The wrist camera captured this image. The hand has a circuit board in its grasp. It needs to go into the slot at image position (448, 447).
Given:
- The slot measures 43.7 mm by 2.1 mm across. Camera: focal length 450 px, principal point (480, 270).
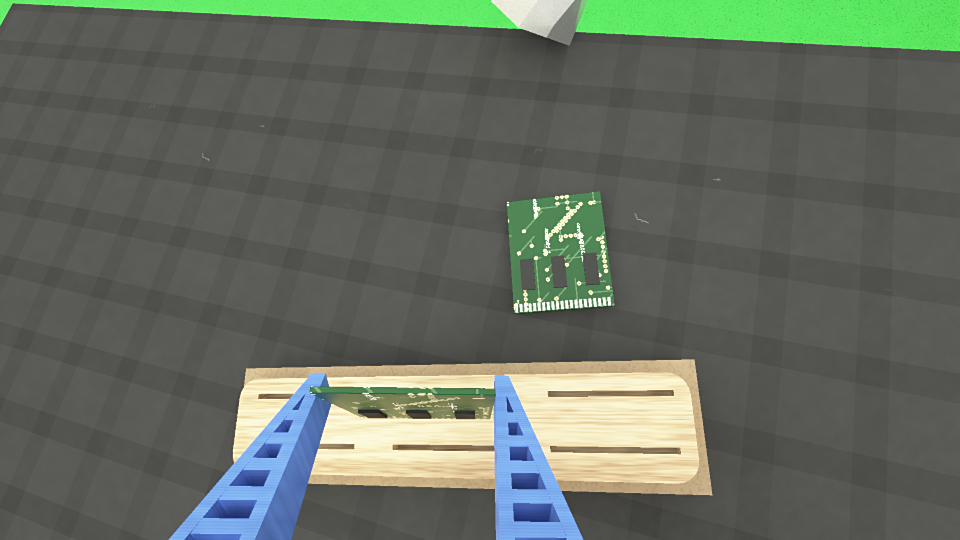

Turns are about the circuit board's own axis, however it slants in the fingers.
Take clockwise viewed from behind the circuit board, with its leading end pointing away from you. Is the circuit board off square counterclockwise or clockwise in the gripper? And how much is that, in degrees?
0 deg
